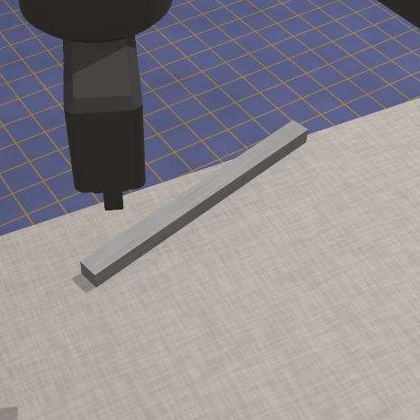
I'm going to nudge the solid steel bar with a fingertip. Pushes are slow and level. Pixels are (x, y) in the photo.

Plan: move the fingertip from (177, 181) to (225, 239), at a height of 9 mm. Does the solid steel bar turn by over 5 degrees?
Yes
